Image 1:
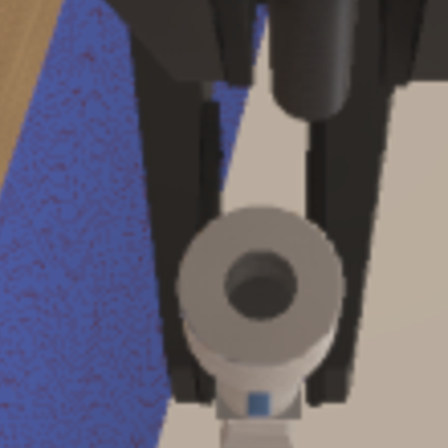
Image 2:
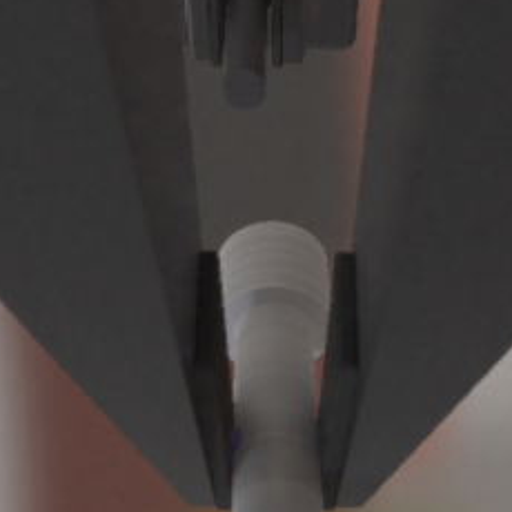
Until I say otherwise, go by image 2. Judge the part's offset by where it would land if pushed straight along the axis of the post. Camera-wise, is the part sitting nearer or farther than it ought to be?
farther

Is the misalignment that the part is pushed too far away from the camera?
Yes

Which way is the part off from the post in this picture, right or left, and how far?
Right, 4.9 mm

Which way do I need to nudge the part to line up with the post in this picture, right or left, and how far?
Left, 4.9 mm

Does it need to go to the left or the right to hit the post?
left
